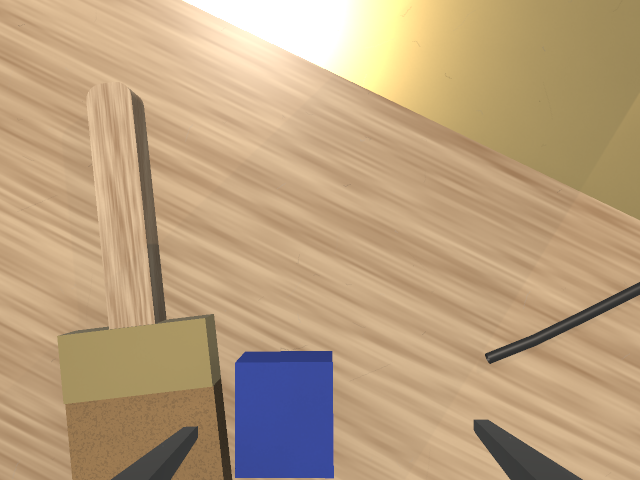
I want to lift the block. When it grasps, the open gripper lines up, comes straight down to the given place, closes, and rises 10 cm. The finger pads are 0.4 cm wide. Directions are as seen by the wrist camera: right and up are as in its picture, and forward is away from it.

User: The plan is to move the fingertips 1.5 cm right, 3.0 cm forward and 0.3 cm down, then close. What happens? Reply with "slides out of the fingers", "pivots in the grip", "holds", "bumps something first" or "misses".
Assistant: bumps something first

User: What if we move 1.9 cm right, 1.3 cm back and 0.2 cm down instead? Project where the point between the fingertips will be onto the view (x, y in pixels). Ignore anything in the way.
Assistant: (401, 454)
